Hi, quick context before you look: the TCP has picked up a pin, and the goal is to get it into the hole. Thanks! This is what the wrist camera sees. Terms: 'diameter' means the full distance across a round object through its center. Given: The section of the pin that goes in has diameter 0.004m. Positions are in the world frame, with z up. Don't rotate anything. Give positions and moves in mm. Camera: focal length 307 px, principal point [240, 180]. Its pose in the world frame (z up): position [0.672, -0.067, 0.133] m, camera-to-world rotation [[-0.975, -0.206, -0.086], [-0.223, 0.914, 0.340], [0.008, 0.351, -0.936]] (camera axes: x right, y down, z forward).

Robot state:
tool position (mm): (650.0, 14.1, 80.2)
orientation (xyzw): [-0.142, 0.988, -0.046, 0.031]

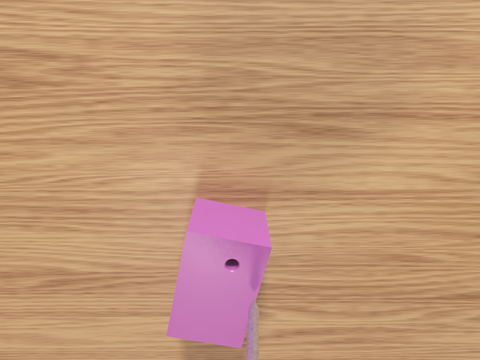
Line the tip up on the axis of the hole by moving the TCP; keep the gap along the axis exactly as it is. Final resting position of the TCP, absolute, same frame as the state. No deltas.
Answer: (661.5, 2.3, 80.2)
